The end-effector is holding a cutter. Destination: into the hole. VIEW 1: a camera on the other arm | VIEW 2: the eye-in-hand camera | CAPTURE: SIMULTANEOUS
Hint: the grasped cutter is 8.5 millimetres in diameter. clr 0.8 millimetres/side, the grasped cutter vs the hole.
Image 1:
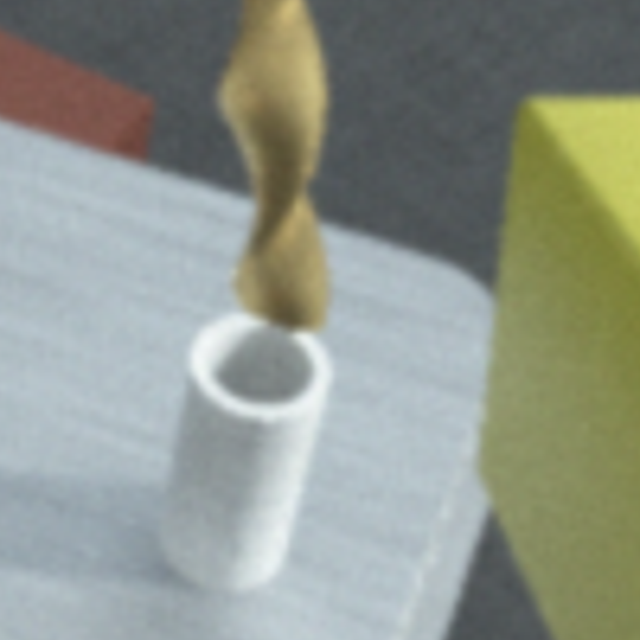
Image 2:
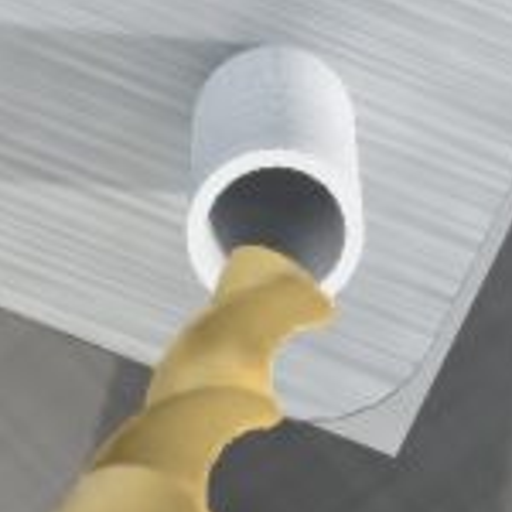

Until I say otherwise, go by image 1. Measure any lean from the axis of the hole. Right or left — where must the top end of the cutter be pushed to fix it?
It must be pushed to the right.

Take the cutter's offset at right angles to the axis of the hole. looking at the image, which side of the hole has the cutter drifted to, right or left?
right

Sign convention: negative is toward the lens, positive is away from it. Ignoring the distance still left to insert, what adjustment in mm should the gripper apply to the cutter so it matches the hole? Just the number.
0.8

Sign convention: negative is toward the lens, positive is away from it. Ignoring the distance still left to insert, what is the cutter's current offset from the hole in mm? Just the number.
-0.8

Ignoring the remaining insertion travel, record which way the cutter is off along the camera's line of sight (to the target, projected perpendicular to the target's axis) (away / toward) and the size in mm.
Toward, 0.8 mm
